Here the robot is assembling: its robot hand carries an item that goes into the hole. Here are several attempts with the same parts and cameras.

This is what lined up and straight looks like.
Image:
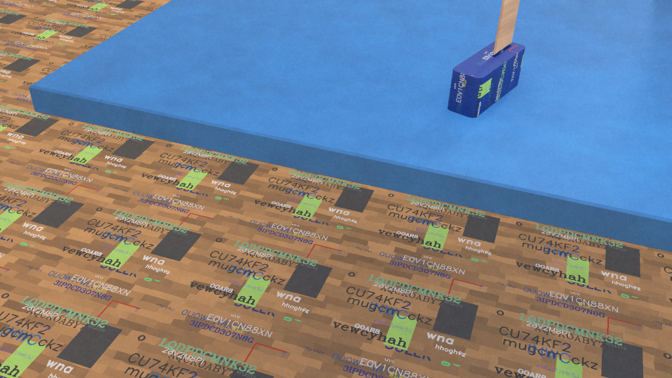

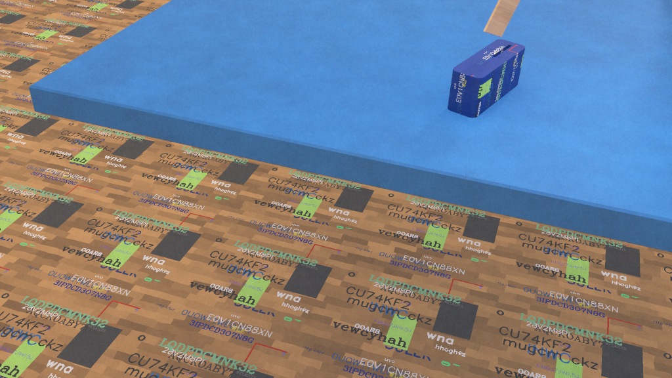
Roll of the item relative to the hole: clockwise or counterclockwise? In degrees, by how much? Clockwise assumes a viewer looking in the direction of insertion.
clockwise, 7.3°

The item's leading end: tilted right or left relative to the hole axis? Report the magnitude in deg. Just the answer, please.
left, 17.3°
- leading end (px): (492,34)

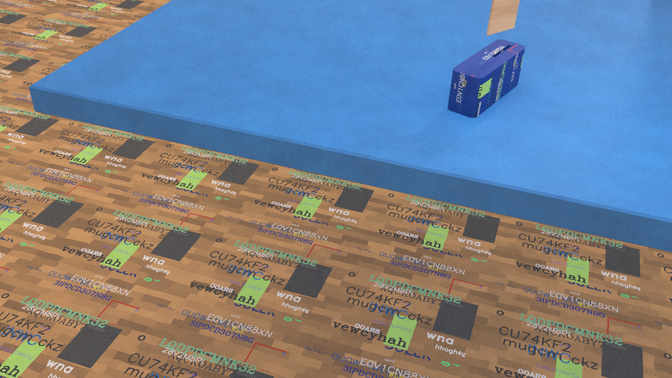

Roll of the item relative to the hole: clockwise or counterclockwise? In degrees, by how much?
clockwise, 16.6°

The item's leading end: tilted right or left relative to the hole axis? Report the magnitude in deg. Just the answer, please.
left, 0.3°
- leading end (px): (500,31)

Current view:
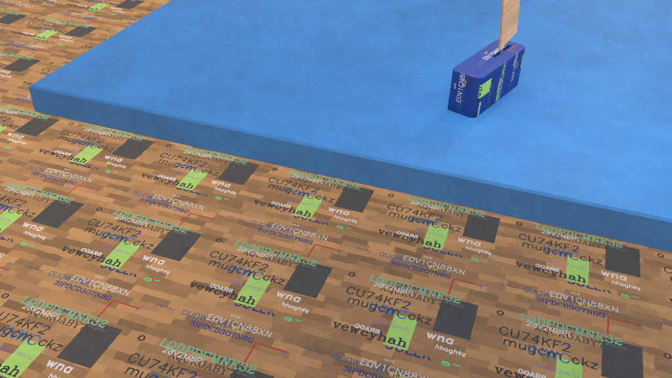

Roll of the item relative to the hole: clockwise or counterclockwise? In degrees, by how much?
counterclockwise, 0.7°

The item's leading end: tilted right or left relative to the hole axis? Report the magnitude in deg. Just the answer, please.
right, 5.0°
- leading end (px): (507,40)

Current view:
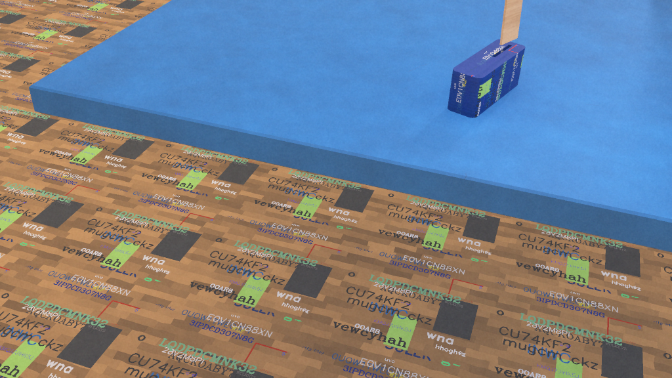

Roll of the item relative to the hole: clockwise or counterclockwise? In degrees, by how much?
0.0°

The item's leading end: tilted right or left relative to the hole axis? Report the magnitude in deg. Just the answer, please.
right, 3.2°
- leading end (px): (508,41)

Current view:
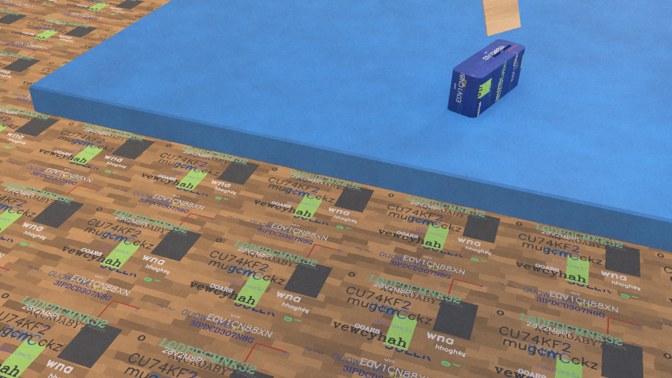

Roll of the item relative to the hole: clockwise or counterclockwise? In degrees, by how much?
clockwise, 35.0°

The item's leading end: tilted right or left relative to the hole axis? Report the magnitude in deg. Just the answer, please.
right, 17.0°
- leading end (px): (503,31)

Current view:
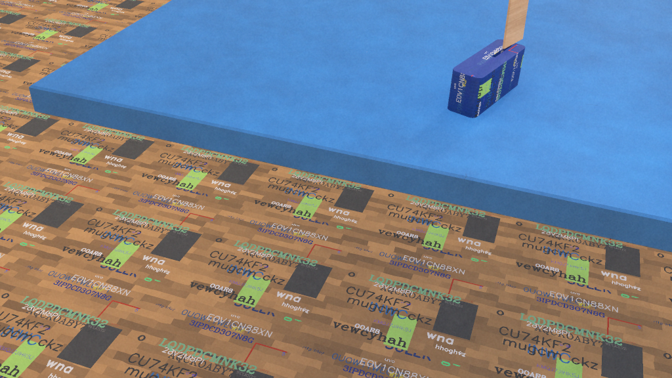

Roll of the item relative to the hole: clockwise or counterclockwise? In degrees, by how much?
clockwise, 4.7°

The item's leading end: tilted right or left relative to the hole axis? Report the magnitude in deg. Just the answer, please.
right, 2.4°
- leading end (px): (512,43)

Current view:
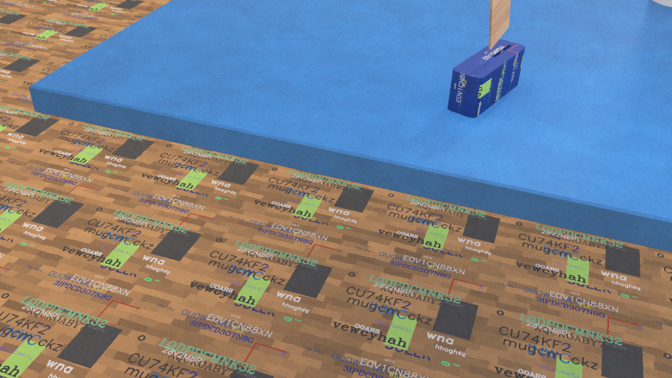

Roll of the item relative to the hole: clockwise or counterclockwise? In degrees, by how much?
0.0°

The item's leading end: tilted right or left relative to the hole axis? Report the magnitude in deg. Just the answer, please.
right, 5.4°
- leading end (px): (498,38)
